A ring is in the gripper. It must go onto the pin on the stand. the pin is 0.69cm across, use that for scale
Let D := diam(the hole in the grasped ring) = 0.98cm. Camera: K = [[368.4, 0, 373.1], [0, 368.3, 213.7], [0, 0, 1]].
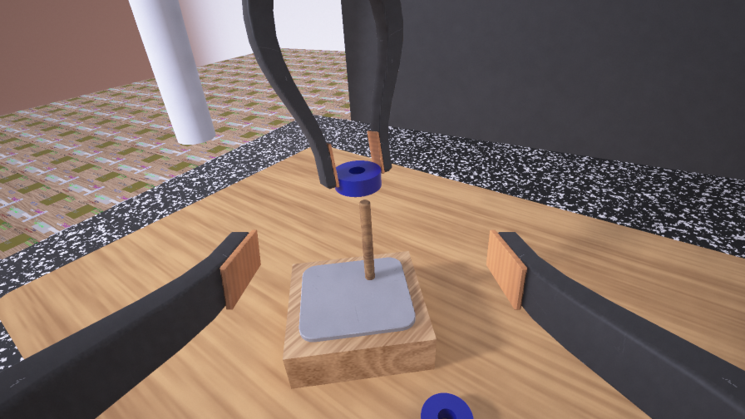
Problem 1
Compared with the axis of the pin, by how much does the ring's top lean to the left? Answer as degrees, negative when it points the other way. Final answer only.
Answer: 0
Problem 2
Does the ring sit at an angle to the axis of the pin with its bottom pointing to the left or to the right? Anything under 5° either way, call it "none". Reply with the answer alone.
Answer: none
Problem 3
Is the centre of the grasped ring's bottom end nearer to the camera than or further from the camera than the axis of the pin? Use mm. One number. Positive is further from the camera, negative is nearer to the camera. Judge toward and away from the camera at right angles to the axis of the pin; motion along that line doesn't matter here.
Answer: 2
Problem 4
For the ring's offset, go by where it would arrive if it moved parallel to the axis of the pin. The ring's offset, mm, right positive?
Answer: -3 mm
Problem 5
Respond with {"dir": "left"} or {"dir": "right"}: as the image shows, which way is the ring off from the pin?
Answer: {"dir": "left"}
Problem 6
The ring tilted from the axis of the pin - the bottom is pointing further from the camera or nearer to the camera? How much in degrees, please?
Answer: 1° nearer
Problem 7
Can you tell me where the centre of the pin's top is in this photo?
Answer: (364, 201)
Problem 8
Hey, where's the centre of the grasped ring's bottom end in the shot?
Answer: (358, 185)
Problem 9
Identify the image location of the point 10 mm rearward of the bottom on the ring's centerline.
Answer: (357, 170)
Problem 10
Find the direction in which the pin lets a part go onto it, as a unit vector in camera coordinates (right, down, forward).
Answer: [0.05, 0.84, 0.55]
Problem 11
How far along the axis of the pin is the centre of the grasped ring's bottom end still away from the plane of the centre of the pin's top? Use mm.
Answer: 10 mm
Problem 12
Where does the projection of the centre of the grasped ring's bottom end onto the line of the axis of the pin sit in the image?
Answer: (363, 186)
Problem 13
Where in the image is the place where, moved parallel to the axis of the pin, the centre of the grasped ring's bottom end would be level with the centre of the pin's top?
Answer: (359, 200)
